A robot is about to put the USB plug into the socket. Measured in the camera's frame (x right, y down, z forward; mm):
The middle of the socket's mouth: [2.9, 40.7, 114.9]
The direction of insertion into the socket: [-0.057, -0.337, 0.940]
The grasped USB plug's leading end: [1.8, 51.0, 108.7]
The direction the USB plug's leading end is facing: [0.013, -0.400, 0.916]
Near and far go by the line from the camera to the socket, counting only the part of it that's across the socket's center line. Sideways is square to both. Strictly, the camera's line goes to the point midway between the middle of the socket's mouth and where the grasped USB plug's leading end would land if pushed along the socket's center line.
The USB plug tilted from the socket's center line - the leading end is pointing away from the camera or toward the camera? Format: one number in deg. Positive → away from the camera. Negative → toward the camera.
-3
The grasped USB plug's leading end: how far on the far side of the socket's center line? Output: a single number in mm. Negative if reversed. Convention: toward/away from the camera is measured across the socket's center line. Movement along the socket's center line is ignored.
+7.5
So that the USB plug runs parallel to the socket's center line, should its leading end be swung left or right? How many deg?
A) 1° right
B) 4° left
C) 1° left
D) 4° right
B
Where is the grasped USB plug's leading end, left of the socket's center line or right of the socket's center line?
left
